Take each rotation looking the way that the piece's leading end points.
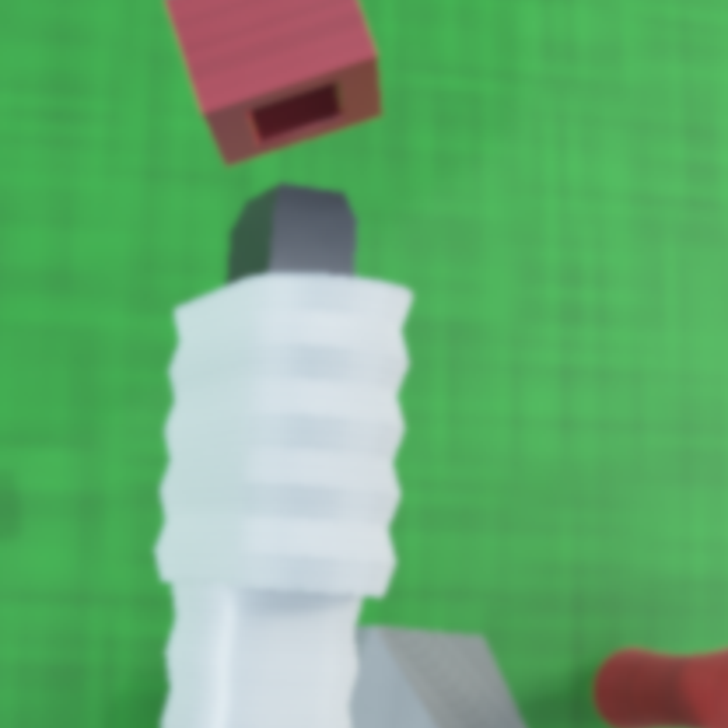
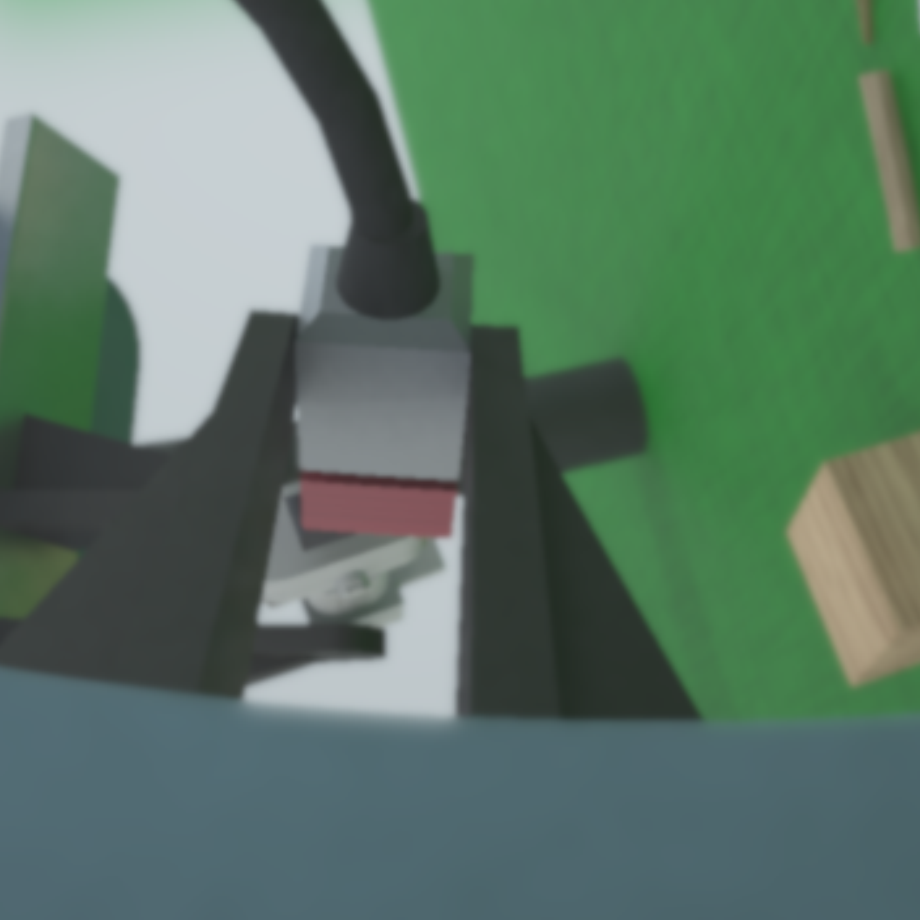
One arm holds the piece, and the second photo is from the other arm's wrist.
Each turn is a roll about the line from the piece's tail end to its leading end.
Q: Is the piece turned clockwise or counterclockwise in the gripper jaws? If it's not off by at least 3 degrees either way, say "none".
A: Clockwise
